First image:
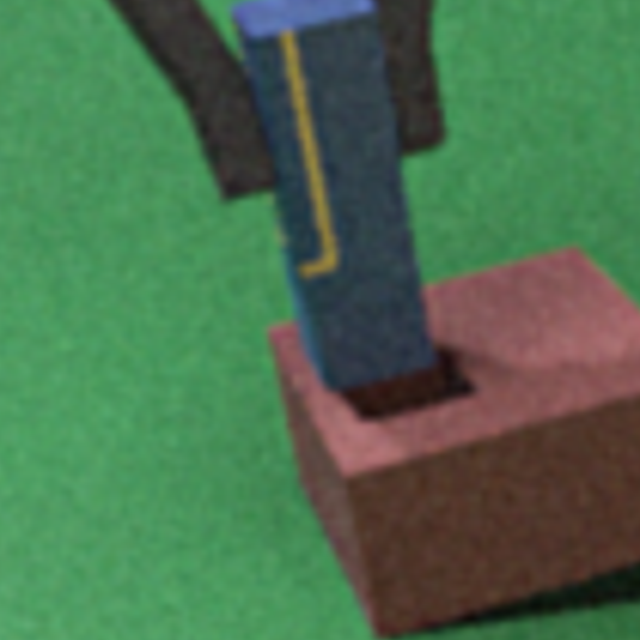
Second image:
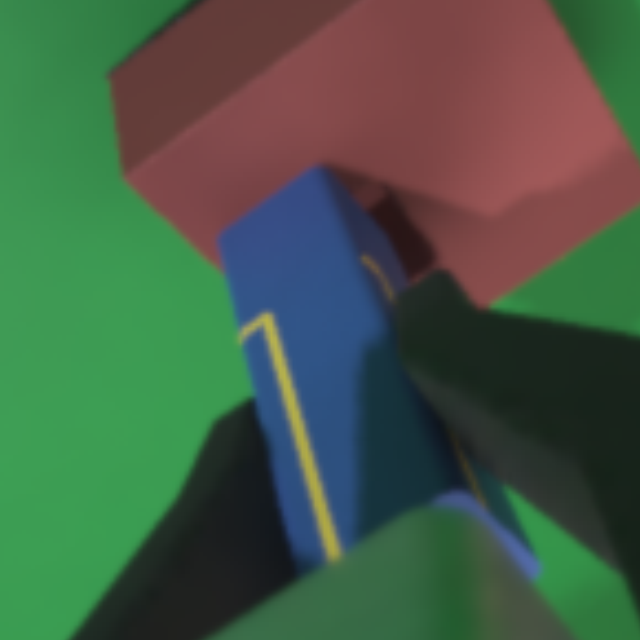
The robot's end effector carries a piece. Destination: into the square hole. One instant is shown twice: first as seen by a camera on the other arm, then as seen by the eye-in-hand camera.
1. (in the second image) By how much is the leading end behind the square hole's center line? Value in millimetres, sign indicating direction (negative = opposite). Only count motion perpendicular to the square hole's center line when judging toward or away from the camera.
-9

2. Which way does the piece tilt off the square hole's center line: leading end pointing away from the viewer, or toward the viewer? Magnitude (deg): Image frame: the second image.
0°

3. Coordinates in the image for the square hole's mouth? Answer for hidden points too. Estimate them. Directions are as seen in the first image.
(405, 381)

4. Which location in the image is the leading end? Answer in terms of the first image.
(367, 354)

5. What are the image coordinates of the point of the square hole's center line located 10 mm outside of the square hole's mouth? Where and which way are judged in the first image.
(396, 334)

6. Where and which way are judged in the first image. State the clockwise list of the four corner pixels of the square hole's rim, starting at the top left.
(333, 372), (444, 342), (480, 391), (363, 424)

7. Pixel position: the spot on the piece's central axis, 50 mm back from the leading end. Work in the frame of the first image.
(319, 103)

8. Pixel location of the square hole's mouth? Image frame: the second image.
(357, 260)

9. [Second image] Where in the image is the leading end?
(304, 242)

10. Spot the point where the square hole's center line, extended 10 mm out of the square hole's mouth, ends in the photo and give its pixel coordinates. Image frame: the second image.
(372, 296)

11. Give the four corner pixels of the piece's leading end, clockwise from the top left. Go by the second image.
(210, 239), (321, 159), (394, 245), (290, 317)

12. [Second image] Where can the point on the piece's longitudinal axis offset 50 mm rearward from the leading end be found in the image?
(385, 468)

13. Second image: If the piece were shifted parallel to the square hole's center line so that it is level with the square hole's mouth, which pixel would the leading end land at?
(302, 235)

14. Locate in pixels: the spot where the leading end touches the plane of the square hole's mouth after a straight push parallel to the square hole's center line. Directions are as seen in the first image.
(369, 363)

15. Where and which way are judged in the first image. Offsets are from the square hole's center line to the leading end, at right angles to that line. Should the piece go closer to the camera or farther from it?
Closer

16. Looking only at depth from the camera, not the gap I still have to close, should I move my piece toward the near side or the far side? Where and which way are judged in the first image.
Toward the near side.

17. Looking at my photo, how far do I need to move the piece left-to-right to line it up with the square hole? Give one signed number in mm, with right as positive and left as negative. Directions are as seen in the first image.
+6 mm
